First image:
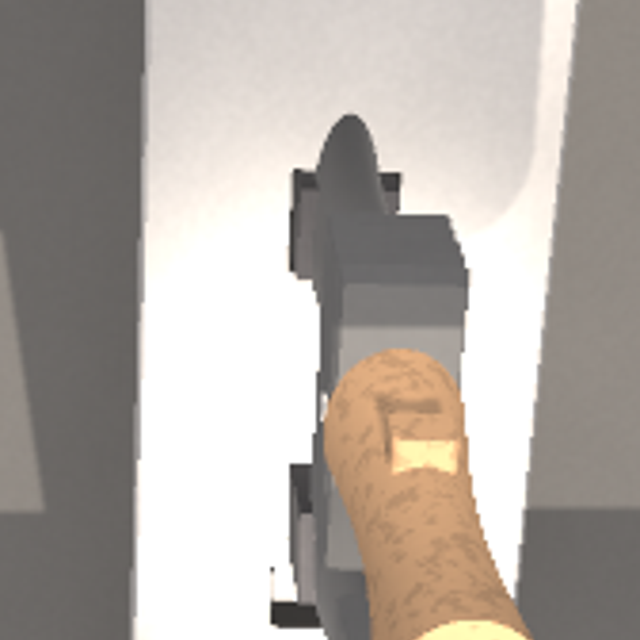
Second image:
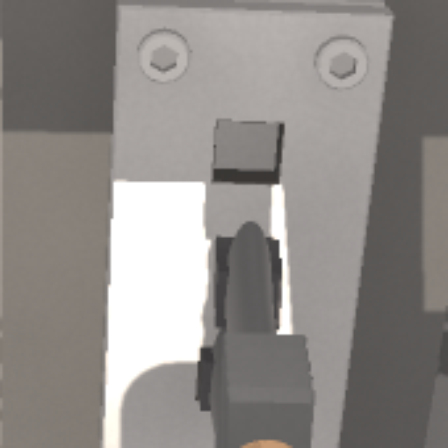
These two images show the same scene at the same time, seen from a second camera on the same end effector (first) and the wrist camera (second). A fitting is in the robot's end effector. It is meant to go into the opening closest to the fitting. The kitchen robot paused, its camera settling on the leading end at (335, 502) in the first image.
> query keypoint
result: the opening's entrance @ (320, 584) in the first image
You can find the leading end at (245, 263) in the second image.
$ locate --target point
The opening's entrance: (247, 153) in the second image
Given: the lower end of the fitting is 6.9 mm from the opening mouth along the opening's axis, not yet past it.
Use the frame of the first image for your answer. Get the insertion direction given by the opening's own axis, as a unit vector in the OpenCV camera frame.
[-0.02, -0.38, 0.92]
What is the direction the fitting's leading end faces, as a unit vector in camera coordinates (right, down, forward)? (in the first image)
[-0.06, -0.36, 0.93]
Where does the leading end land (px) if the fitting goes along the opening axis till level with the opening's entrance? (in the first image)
(328, 460)
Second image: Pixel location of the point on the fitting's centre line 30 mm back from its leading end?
(258, 415)
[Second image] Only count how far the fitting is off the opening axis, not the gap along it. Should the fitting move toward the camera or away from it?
toward
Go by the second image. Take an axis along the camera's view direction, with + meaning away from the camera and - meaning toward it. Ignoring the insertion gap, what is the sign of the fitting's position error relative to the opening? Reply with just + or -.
+
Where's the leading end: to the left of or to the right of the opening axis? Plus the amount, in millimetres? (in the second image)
left, 2.7 mm
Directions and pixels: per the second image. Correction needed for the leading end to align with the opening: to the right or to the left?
right
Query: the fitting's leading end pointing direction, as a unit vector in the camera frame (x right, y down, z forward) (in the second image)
[0.06, -0.41, 0.91]
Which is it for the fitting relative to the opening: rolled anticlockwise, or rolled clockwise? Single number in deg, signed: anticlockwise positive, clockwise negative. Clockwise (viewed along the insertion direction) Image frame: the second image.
2
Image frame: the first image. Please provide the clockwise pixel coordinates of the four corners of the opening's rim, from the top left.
(275, 541), (371, 543), (365, 627), (270, 625)
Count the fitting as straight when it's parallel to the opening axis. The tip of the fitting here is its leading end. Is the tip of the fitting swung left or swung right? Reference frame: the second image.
It's swung right.
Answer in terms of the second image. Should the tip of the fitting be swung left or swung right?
It should be swung left.
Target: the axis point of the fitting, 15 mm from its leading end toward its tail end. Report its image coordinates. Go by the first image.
(361, 603)
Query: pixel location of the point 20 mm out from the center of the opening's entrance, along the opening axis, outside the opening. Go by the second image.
(263, 228)
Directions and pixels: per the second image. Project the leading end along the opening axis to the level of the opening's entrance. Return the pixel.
(240, 236)
